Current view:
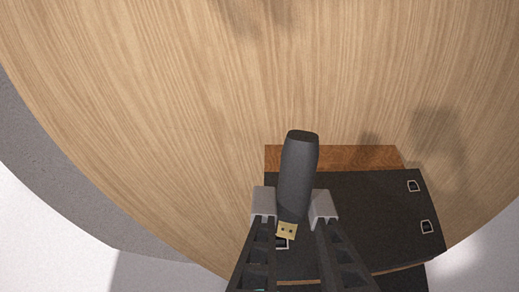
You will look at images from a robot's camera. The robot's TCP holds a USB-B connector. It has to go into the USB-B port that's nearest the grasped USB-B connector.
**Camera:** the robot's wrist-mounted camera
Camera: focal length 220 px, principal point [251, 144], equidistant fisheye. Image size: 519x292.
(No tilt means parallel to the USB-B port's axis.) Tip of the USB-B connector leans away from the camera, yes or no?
No

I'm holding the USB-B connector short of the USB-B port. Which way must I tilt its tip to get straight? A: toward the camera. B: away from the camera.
B

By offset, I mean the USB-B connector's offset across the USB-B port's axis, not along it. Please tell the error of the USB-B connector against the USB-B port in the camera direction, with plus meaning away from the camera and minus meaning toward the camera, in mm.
-2.2 mm

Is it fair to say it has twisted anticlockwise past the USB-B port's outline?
No

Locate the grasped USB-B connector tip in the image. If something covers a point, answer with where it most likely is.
[286, 232]

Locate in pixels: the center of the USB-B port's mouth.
[279, 241]

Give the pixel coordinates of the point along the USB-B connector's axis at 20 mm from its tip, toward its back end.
[293, 200]

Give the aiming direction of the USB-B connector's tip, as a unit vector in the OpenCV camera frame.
[-0.02, 0.89, 0.45]

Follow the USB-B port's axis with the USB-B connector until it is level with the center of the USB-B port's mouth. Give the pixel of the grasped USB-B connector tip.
[283, 245]

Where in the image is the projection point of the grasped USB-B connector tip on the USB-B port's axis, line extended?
[281, 227]

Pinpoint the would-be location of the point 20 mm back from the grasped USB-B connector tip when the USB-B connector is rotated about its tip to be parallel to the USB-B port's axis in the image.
[291, 214]
